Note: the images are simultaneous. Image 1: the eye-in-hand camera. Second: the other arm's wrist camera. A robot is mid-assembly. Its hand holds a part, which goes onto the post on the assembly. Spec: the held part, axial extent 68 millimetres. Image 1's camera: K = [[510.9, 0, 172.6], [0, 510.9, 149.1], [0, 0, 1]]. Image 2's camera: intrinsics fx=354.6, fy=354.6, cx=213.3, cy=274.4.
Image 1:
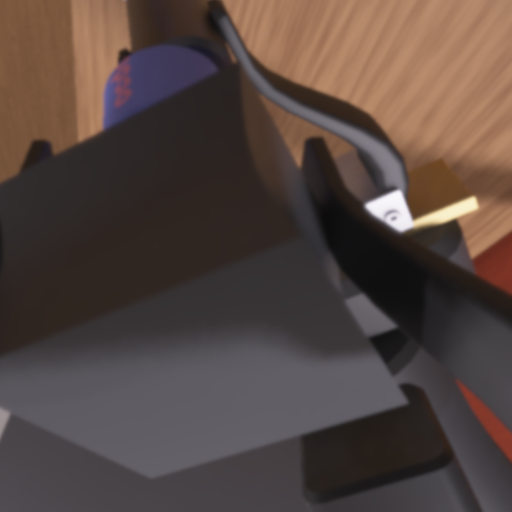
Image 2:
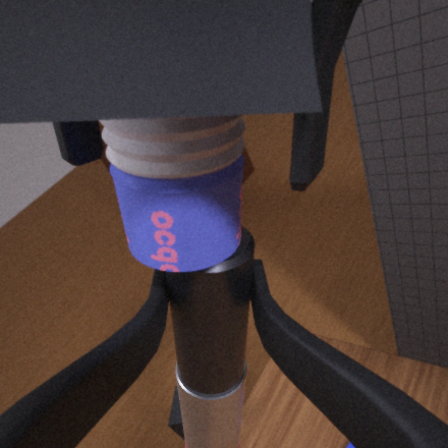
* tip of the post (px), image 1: (186, 85)
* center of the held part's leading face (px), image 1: (164, 98)
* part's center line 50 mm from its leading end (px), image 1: (189, 281)
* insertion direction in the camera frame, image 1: [-0.12, -0.65, 0.75]
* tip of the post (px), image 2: (208, 237)
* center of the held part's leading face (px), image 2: (185, 236)
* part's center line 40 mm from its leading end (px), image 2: (166, 52)
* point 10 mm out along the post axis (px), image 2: (207, 202)
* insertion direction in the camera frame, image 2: [0.01, 0.75, 0.66]
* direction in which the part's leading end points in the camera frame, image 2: [0.03, 0.75, 0.66]
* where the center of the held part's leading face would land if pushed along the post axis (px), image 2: (185, 238)
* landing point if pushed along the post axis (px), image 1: (164, 97)

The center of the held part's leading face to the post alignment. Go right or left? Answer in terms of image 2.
right

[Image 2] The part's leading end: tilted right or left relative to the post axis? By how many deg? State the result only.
right, 1°
